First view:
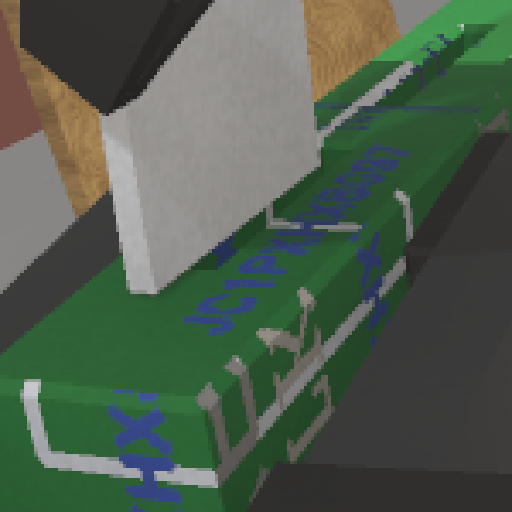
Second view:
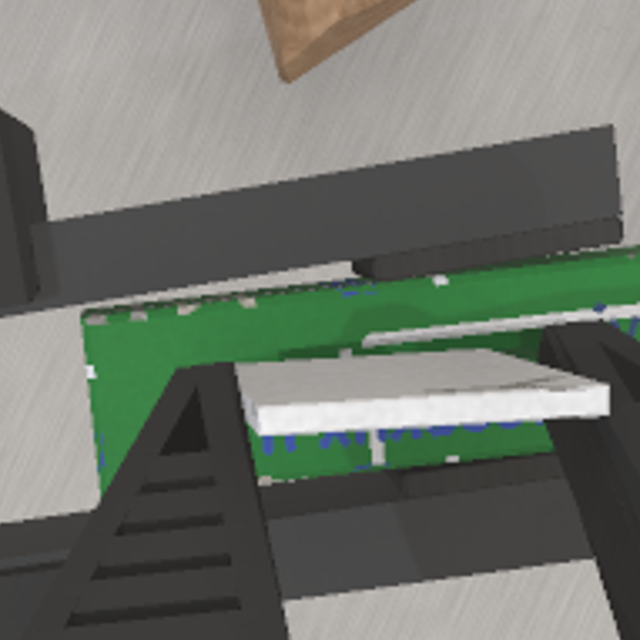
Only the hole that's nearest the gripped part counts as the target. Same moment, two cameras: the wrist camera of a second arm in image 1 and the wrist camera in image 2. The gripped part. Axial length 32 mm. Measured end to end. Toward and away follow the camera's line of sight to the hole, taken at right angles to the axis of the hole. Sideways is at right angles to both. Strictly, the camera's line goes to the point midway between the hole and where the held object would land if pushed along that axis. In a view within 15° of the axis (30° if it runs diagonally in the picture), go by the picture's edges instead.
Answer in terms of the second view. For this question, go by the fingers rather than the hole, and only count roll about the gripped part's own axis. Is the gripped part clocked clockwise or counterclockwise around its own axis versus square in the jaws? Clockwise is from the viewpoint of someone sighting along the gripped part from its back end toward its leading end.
clockwise
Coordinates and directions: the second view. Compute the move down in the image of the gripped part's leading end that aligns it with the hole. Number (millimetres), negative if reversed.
-0.9
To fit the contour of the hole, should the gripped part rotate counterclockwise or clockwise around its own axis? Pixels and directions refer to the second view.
counterclockwise
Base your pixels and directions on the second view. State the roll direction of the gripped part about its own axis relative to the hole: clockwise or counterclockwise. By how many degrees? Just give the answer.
clockwise, 3°
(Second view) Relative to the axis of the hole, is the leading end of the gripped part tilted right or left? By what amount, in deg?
0°
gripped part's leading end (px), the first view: (232, 224)
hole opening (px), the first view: (271, 197)
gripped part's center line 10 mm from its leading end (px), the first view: (212, 86)
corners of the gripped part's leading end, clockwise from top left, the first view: (129, 293), (297, 165), (321, 166), (156, 296)
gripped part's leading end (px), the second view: (351, 368)
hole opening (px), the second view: (423, 357)
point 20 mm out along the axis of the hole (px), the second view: (482, 379)
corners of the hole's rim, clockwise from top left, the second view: (285, 357), (560, 325), (562, 358), (288, 388)
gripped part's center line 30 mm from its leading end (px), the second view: (427, 407)
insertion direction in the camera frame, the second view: [0.03, -0.17, 0.98]
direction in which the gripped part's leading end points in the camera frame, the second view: [0.03, -0.17, 0.98]
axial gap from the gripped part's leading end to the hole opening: 0.5 mm
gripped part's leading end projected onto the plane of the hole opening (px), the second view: (350, 367)
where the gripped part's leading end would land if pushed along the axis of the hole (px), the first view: (233, 232)
